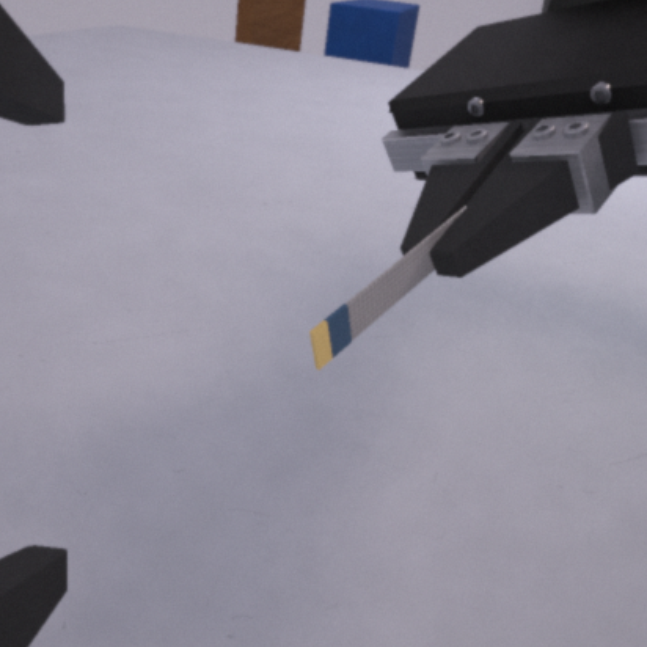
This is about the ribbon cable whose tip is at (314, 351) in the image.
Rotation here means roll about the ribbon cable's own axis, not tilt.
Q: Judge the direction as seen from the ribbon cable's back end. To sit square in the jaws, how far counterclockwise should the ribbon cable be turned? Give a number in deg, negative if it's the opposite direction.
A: -18
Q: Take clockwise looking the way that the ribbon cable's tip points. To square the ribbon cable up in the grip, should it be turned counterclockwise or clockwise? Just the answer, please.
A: Clockwise
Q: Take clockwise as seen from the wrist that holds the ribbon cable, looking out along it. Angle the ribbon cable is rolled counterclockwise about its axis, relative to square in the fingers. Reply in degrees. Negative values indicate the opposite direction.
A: 18
